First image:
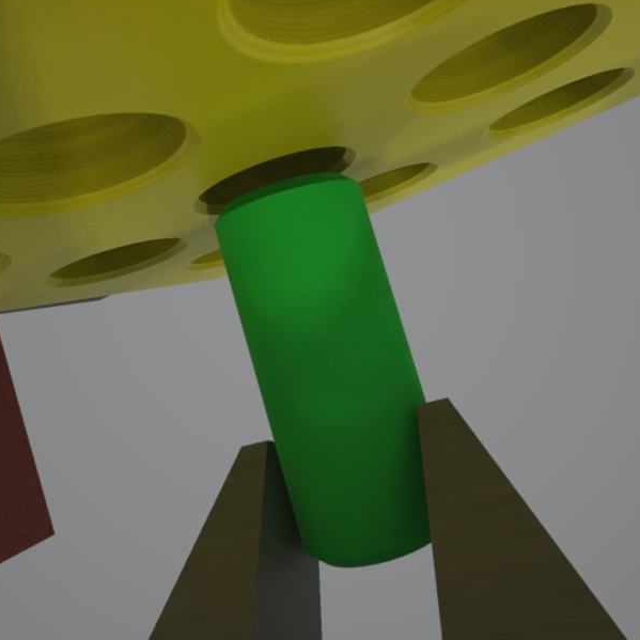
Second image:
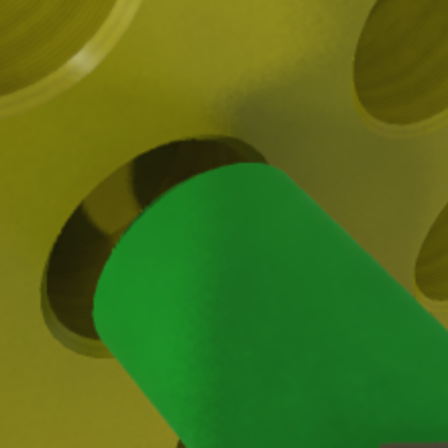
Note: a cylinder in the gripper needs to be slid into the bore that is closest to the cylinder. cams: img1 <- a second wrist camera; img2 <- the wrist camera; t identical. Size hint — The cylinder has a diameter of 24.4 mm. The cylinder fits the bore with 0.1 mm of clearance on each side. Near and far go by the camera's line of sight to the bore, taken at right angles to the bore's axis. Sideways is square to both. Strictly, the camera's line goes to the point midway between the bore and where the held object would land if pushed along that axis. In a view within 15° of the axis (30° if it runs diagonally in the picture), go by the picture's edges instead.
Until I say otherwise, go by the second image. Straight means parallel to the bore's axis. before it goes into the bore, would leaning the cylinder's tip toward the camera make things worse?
yes
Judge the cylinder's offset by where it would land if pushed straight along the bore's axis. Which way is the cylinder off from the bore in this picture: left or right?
right
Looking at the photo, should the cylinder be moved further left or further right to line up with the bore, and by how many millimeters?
Further left, 1.8 mm
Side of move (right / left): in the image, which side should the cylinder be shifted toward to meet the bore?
Left
